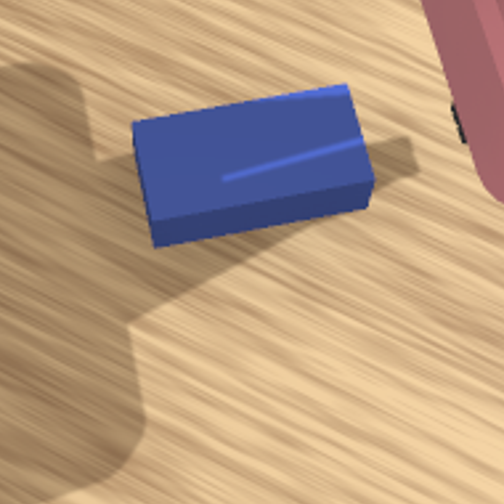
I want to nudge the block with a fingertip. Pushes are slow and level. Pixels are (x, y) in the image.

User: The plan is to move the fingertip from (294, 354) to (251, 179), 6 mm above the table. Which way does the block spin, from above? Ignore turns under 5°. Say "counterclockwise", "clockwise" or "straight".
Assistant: straight
